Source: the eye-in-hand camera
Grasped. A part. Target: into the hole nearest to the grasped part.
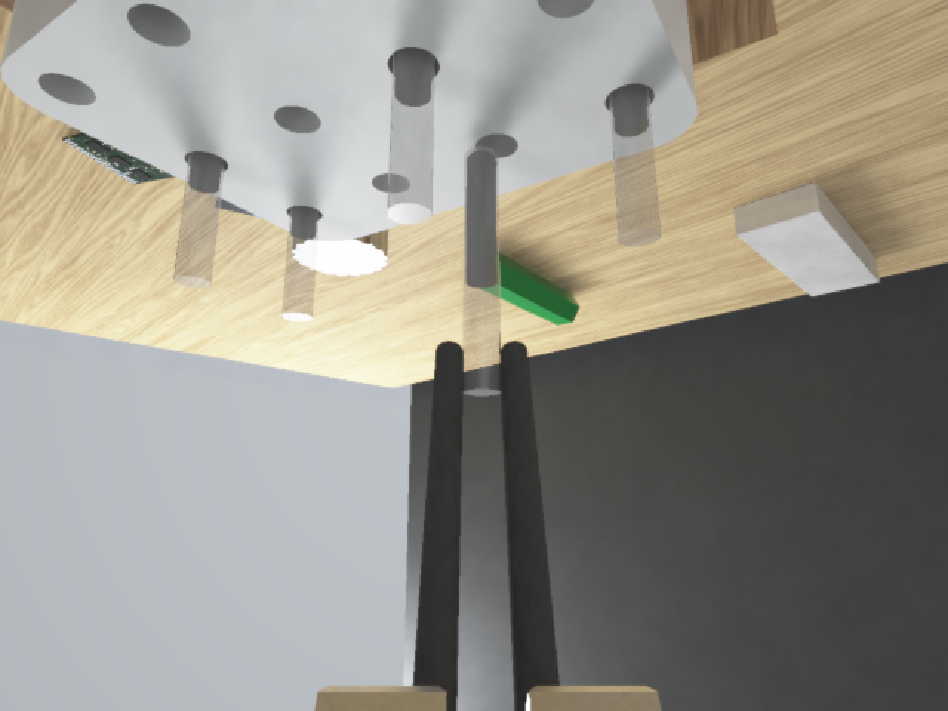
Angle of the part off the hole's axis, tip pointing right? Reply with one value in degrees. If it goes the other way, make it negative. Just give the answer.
0.0
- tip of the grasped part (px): (481, 154)
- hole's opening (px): (496, 146)
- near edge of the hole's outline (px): (497, 133)
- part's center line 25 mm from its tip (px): (481, 252)
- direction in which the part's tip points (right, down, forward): [0.00, -0.97, 0.25]
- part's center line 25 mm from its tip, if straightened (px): (481, 252)
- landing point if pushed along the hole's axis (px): (481, 147)
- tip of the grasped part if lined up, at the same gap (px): (496, 153)
